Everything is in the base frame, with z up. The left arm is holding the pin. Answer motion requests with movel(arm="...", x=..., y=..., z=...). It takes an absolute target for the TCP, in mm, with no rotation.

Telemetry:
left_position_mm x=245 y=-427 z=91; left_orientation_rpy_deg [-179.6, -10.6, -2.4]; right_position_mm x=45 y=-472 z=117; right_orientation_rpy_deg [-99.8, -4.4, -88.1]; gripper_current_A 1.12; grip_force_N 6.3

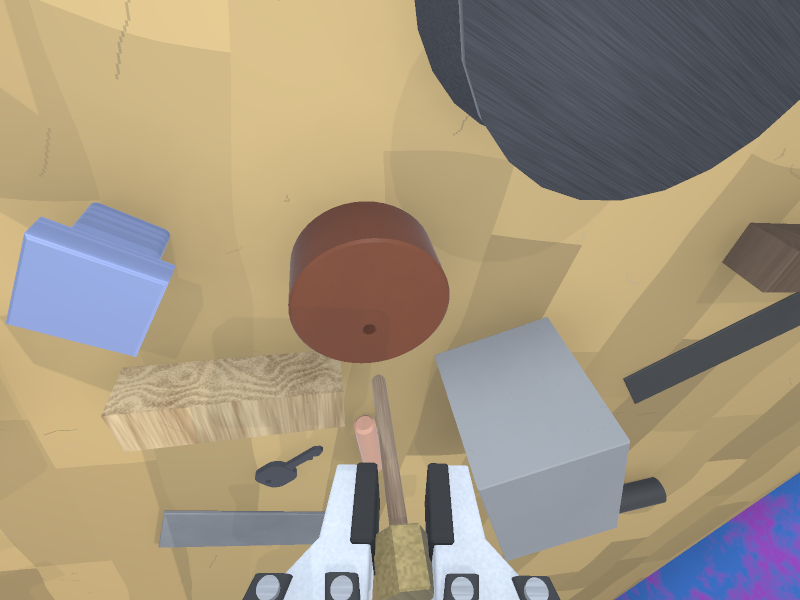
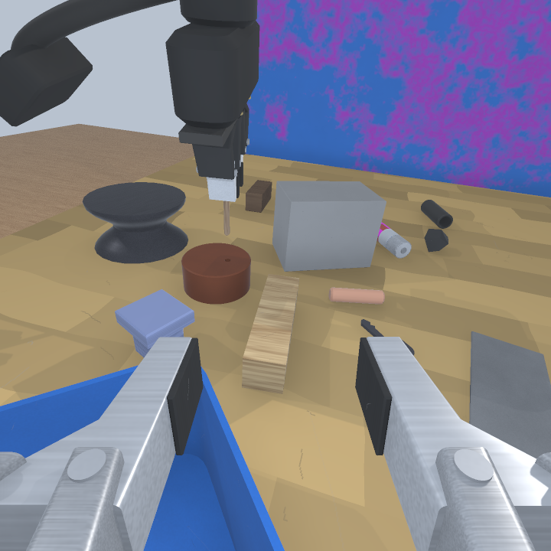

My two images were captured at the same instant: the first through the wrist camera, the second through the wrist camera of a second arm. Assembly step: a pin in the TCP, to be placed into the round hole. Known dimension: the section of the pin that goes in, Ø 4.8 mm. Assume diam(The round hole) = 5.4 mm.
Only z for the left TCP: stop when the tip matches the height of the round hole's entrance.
movel(arm="left", x=245, y=-427, z=67)
